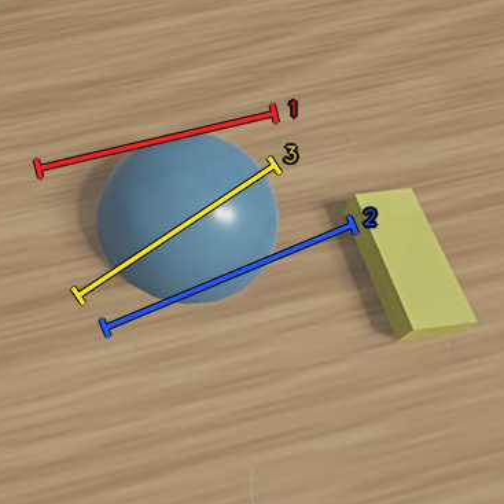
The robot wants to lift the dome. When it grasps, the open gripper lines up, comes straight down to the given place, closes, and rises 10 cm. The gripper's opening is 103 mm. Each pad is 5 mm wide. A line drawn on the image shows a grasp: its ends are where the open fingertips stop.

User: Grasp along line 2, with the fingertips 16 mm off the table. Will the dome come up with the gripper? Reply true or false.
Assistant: false
